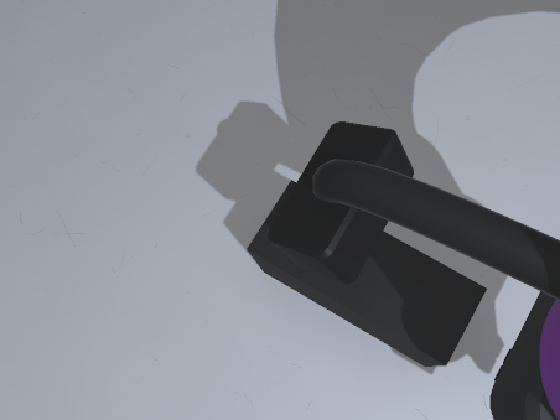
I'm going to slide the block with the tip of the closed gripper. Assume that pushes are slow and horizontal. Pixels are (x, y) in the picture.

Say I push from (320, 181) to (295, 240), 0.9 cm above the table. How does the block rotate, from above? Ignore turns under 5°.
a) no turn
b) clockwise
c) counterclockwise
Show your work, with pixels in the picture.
In the picture, it goes mostly down.
The center of mass is at (362, 279). Projected to the push's height, it's at (360, 285).
The push's line passes left of the center of mass.
Pushing down, left of the center of mass, turns it counterclockwise.
Answer: c
